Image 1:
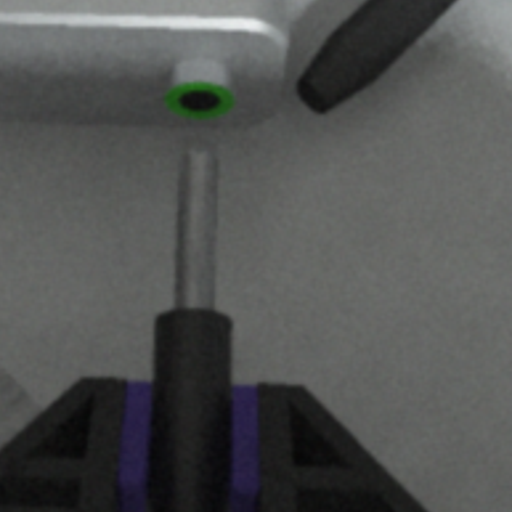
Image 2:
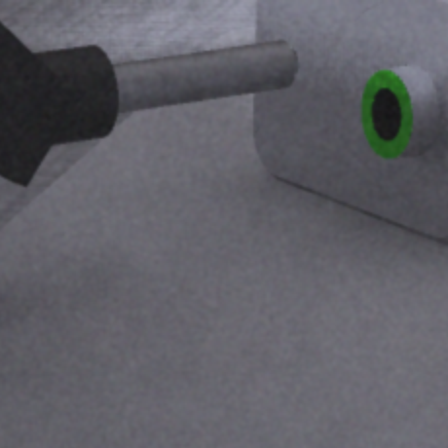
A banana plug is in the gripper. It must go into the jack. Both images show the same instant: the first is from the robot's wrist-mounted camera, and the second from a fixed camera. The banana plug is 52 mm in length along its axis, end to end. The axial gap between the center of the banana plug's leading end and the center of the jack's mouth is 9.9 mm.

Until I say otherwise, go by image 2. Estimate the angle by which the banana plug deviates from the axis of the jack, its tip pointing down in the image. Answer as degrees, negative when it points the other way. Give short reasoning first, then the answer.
Tip at x=289, y=63
10 mm back along its center line: x=183, y=78
If it were straight, that would be at x=183, y=77
The difference has a component of 1.6 px down in the image
At about 12.31 px/mm, that's 1.6 / 12.31 = 0.1 mm
Its tail end leans asin(0.1 / 10) = 1° that way, so its tip points up in the image
Answer: -1

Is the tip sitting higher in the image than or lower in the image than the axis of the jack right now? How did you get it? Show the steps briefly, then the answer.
Tip at x=289, y=63, jack at x=386, y=114
Gap along the axis ≈ 9.9 mm
Pushed straight in, it lands at x=390, y=50
Its miss has a component of 63.4 px up in the image
Scale that way ≈ 11.84 px/mm
Offset = 63.4 / 11.84 = 5.4 mm
Answer: Higher

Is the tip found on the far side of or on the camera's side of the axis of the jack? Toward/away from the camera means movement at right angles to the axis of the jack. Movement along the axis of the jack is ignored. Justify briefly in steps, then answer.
Image 2: tip at x=289, y=63, jack at x=386, y=114
Image 1: tip at x=198, y=156, jack at x=199, y=100
Let g be the gap along the axis, d the offset away from image 2's camera, and s the offset downward in image 2
s ≈ -5.4 mm
In image 2 it looks 7.4 mm out along the axis: 0.83 g + 0.55 d + 0.01 s = 7.4
In image 1 it looks 0.1 mm across the axis (right is positive): -0.97 d + 0.24 s = 0.1
Solving: g = 9.9 mm, d = -1.4 mm
Answer: Camera's side

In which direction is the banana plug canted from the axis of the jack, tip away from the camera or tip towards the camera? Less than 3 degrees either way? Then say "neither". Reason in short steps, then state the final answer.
If it were straight, the banana plug would be seen about 59° from end-on
It's seen about 59° from end-on
Its tail end leans 59 - 59 = 0°
Answer: neither
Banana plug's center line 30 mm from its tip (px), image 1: x=189, y=442
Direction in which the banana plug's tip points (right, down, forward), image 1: [0.04, -0.93, 0.37]
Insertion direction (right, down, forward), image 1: [0.04, -0.92, 0.38]
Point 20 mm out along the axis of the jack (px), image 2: x=180, y=143
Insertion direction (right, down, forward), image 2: [0.94, -0.18, 0.30]
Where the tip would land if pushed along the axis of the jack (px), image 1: x=201, y=72

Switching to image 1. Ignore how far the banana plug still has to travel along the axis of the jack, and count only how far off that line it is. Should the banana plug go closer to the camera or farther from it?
Farther

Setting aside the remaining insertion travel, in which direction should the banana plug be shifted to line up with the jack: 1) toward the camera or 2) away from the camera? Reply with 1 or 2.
2
